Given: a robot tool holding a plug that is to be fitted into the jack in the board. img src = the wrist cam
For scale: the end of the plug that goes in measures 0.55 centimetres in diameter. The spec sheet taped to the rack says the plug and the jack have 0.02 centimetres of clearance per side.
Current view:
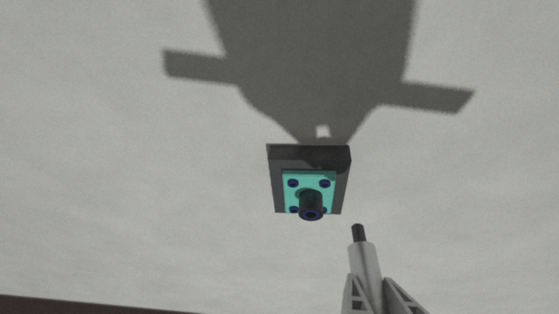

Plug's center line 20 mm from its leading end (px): (364, 269)
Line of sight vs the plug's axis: 59°
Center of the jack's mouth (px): (310, 214)
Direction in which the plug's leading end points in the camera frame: [0.05, -0.69, 0.72]
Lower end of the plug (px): (357, 225)
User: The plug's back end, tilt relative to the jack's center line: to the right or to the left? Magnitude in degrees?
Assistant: 1° right
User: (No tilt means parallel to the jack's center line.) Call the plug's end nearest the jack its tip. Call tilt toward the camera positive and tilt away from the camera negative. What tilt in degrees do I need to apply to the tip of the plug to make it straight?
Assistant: +3°
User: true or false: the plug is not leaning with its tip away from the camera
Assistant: false
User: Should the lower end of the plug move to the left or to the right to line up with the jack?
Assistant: Left
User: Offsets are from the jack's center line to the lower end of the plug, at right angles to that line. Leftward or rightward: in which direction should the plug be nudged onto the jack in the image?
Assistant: Leftward
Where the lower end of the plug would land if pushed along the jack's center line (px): (353, 200)
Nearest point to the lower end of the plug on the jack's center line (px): (311, 238)
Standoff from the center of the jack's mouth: 13 mm
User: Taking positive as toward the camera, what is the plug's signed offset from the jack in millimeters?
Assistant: +12 mm
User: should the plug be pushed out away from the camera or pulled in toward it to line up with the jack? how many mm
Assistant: pushed out away from the camera, 12 mm
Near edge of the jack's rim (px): (310, 211)
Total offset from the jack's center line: 25 mm
